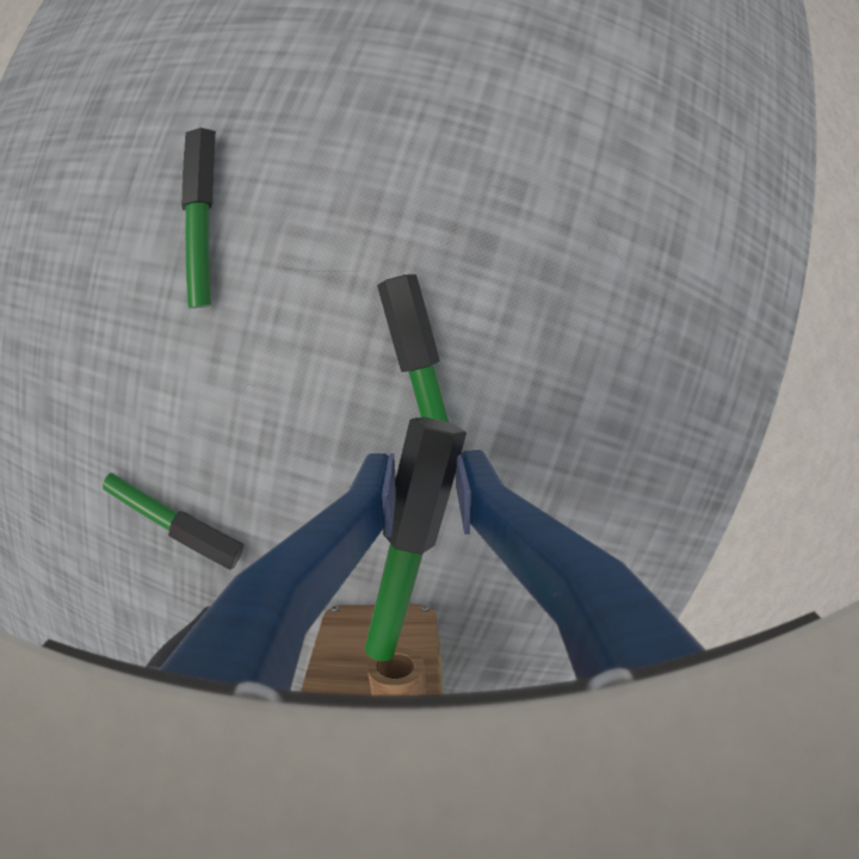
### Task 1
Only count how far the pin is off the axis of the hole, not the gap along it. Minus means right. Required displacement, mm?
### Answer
-4.9 mm
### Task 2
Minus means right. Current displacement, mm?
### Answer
4.9 mm
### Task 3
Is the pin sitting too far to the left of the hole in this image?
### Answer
Yes
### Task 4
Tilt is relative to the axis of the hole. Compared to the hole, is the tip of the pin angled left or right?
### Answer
Left.
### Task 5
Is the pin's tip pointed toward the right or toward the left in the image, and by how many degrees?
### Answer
Toward the left, 16°
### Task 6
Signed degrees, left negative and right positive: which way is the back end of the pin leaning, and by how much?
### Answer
+16°
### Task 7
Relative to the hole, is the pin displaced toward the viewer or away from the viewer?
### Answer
Away from the viewer
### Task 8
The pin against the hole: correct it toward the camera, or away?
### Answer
toward the camera
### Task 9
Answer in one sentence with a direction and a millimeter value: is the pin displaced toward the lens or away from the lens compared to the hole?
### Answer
It is displaced 4.4 mm away from the lens.
